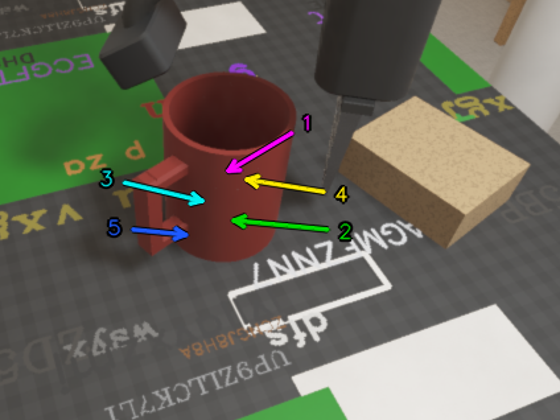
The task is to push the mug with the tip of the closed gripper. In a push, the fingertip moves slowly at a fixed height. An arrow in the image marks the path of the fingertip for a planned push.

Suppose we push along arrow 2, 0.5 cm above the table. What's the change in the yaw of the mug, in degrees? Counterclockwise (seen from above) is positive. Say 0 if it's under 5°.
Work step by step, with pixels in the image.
The push goes from (327, 229) to (234, 220).
In the image, it goes mostly left.
The center of mass is at (216, 182). Projected to the push's height, it's at (214, 219).
The push's line passes through the center of mass.
Pushing left, through the center of mass, slides it with almost no turn.
Answer: 0
